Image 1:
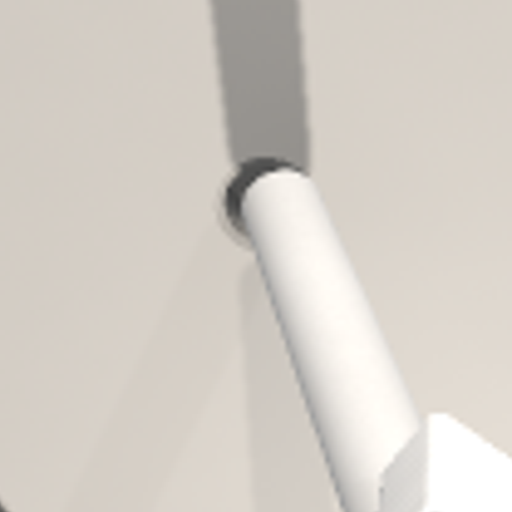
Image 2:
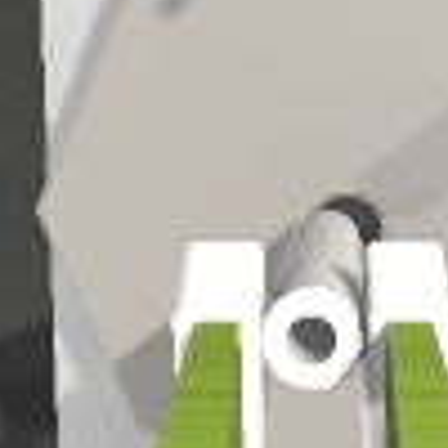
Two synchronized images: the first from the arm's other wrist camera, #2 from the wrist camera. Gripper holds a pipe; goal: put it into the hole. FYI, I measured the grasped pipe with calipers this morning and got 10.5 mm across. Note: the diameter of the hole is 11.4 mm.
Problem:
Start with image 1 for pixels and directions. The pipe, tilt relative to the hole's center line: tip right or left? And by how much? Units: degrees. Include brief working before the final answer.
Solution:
Tip at [281, 206]
50 mm back along its center line: [371, 434]
If it were straight, that would be at [275, 379]
The difference has a component of 101.0 px right
At about 10.07 px/mm, that's 101.0 / 10.07 = 10.0 mm
Its tail end leans asin(10.0 / 50) = 12° that way, so its tip points left
Final answer: 12 degrees left

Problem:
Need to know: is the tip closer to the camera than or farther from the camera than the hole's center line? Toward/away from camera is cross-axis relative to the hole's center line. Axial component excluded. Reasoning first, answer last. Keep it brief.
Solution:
Image 1: tip at [281, 206], hole at [266, 206]
Image 2: tip at [326, 243], hole at [347, 232]
Let g be the gap along the axis, d the offset away from image 1's camera, and s the offset to the right in image 1
s ≈ 2.0 mm
In image 1 it looks -0.1 mm out along the axis: 0.34 g + 0.94 d - 0.01 s = -0.1
In image 2 it looks 1.9 mm out along the axis: 0.34 g - 0.51 d - 0.79 s = 1.9
Solving: g = 6.6 mm, d = -2.5 mm
Final answer: Closer

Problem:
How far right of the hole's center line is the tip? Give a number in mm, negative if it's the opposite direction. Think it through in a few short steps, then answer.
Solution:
Tip at [281, 206], hole at [266, 206]
Gap along the axis ≈ 6.7 mm
Pushed straight in, it lands at [282, 190]
Its miss has a component of 15.1 px right
Scale that way ≈ 7.51 px/mm
Offset = 15.1 / 7.51 = 2.0 mm
Final answer: 2.0

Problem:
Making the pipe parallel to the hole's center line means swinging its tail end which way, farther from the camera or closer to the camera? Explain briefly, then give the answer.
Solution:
Tip at [281, 206]
50 mm back along its center line: [371, 434]
If it were straight, that would be at [275, 379]
The difference has a component of 58.2 px farther from the camera
At about 8.98 px/mm, that's 58.2 / 8.98 = 6.5 mm
Its tail end leans asin(6.5 / 50) = 7° that way, so its tip points closer to the camera
Final answer: Closer
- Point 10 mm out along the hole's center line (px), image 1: [264, 232]
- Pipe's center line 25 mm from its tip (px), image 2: [323, 263]
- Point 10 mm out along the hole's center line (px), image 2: [346, 253]
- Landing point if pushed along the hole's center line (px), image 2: [327, 229]
